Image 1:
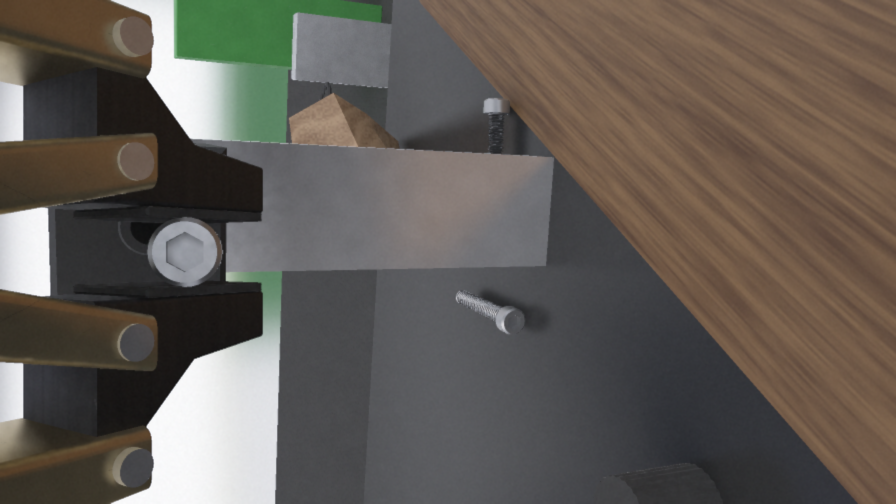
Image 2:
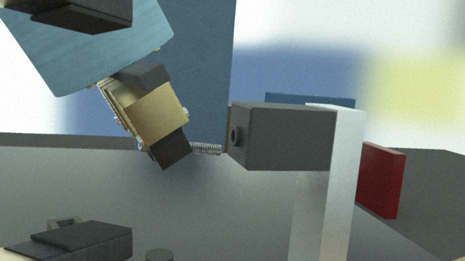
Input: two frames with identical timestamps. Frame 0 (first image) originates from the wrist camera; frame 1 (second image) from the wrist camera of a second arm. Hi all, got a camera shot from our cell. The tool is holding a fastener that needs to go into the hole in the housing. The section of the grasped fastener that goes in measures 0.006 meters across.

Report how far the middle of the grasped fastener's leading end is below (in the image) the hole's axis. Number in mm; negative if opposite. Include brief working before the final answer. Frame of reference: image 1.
Tip at (200, 251), hole at (149, 227)
Gap along the axis ≈ 5.4 mm
Pushed straight in, it lands at (198, 247)
Its miss has a component of 23.0 px down in the image
Scale that way ≈ 5.09 px/mm
Offset = 23.0 / 5.09 = 4.5 mm
Final answer: 4.5

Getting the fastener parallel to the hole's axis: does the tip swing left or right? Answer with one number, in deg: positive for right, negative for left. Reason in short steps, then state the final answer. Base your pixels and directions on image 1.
Tip at (200, 251)
30 mm back along its center line: (190, 251)
If it were straight, that would be at (215, 282)
The difference has a component of 22.1 px left
At about 6.99 px/mm, that's 22.1 / 6.99 = 3.2 mm
Its tail end leans asin(3.2 / 30) = 6° that way, so its tip points right
Final answer: -6

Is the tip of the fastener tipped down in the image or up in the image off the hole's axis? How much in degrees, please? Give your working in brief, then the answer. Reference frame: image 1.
Tip at (200, 251)
30 mm back along its center line: (190, 251)
If it were straight, that would be at (215, 282)
The difference has a component of 31.7 px up in the image
At about 6.51 px/mm, that's 31.7 / 6.51 = 4.9 mm
Its tail end leans asin(4.9 / 30) = 9° that way, so its tip points down in the image
Final answer: down, 9 degrees
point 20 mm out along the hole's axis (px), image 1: (150, 242)
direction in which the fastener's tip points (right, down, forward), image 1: [-0.29, 0.00, 0.96]
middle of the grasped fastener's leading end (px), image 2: (219, 150)
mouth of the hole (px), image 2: (233, 136)
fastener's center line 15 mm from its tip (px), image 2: (194, 147)
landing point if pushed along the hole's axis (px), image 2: (229, 150)

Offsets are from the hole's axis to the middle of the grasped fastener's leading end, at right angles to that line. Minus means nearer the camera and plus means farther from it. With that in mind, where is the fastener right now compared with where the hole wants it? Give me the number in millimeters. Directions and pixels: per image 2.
+5.7 mm

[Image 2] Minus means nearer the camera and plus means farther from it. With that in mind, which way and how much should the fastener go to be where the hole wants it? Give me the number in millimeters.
-5.7 mm
